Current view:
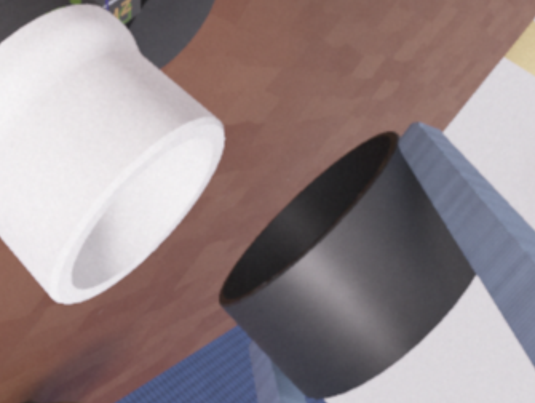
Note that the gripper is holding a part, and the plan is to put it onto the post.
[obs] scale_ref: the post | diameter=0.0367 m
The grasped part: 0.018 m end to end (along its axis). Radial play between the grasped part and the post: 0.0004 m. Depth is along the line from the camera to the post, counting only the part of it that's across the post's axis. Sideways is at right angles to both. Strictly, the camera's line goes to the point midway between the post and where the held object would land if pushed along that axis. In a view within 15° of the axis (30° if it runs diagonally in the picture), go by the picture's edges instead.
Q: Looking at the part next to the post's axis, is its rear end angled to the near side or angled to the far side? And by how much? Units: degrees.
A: 19 degrees to the far side
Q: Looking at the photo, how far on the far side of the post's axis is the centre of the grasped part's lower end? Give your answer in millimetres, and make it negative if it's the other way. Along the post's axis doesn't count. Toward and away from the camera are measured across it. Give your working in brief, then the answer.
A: Leading end at (304, 215), post at (145, 215)
Gap along the axis ≈ 14.3 mm
Pushed straight on, it lands at (237, 158)
Its miss has a component of 30.9 px to the far side
Scale that way ≈ 1.7 px/mm
Offset = 30.9 / 1.7 = 18.2 mm
Answer: 18.2
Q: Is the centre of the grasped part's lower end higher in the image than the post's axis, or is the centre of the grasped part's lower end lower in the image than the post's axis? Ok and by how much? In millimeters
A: 17.0 mm higher
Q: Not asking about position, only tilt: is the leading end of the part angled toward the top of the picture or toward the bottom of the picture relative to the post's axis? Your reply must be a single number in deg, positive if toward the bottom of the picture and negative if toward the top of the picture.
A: -4
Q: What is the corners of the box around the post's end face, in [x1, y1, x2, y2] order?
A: [57, 124, 223, 302]
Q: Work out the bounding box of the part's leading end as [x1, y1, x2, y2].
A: [217, 130, 397, 305]
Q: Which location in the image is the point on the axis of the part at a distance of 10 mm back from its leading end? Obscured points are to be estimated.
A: (351, 262)
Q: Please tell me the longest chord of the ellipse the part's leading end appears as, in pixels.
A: 247
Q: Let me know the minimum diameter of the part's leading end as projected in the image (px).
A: 48
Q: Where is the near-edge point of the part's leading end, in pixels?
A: (329, 229)
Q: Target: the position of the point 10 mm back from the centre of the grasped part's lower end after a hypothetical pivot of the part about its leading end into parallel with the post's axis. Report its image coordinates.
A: (356, 260)
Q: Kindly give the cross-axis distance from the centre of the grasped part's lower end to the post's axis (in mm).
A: 24.8
